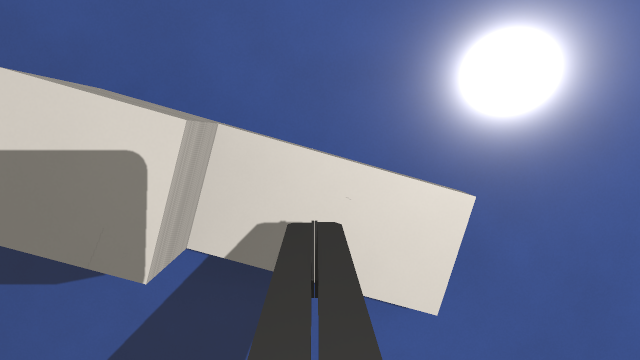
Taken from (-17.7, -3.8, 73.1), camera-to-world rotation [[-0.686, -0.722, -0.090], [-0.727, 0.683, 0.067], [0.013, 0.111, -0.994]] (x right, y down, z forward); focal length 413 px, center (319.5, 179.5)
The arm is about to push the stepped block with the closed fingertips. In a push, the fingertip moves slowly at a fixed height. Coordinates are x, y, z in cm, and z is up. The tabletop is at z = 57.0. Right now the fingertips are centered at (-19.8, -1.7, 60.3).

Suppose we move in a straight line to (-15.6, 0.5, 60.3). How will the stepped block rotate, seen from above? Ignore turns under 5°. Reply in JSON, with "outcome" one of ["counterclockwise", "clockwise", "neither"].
{"outcome": "neither"}

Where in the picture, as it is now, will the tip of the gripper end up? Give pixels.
(167, 180)

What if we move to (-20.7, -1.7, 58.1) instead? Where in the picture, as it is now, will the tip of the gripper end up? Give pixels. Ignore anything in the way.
(330, 232)

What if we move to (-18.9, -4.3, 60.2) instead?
(352, 152)

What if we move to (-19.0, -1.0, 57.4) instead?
(285, 208)
